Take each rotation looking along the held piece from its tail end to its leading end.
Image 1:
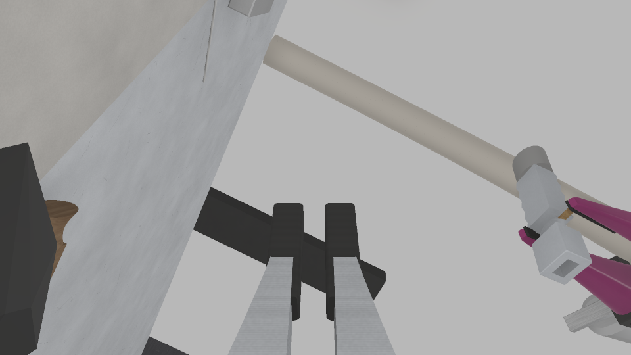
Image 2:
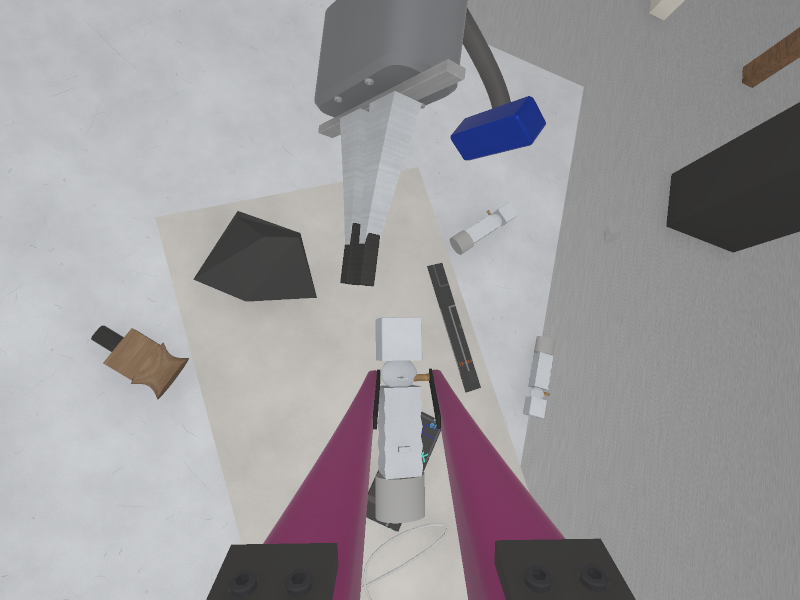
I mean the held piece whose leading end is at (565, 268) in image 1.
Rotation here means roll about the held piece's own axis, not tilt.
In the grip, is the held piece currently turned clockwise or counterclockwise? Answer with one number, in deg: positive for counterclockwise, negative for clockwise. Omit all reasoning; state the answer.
-15

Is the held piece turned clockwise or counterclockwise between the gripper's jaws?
Clockwise
